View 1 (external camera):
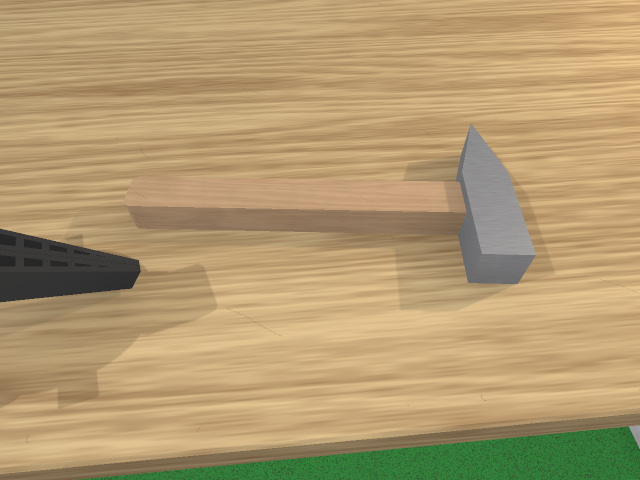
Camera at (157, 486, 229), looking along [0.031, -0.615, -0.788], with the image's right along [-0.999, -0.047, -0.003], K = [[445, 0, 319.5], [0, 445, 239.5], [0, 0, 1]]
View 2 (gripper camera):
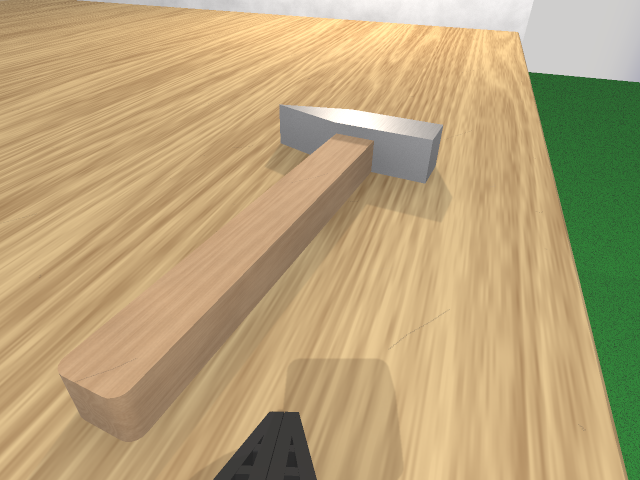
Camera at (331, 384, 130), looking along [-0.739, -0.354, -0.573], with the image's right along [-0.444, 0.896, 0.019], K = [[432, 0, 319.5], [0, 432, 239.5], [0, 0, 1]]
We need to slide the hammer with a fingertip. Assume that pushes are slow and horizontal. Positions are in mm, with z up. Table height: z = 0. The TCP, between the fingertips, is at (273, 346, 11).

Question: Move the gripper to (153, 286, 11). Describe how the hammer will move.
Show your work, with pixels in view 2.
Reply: The push goes from (283, 439) to (298, 204).
In view 2, it goes mostly up.
The center of mass is at (359, 148). Projected to the push's height, it's at (359, 153).
The push's line passes left of the center of mass.
Pushing up, left of the center of mass, turns it clockwise.
Answer: It slides, and turns clockwise by about 10° (seen from above).

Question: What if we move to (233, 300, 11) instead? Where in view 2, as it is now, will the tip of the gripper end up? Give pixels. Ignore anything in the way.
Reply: (232, 303)
